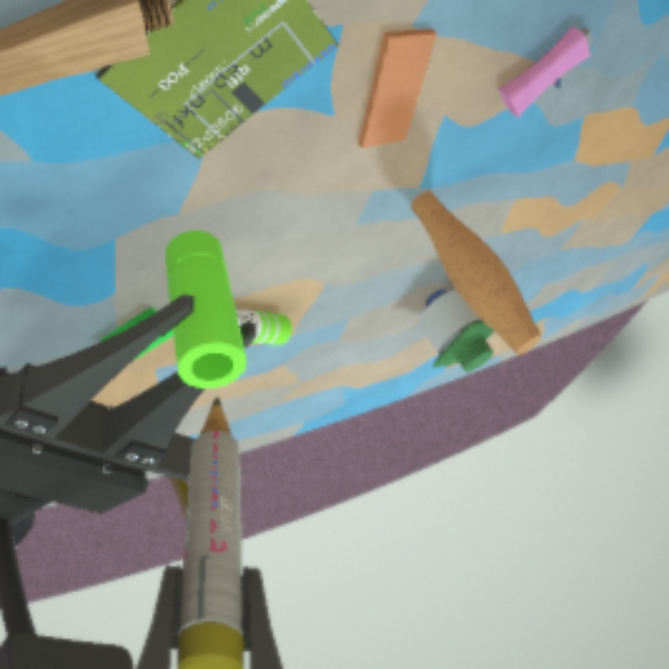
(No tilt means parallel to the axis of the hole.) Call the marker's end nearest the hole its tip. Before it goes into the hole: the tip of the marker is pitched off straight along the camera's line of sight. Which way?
Away from the lens

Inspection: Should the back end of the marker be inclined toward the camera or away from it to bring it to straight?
The back end should be inclined 18.3° away from the camera.

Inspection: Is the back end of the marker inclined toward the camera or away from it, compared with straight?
The back end is inclined 18.3° toward the camera.

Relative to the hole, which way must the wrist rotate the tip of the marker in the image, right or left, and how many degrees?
Left, 6.4 degrees

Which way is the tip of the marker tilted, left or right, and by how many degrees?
Right, 6.4 degrees
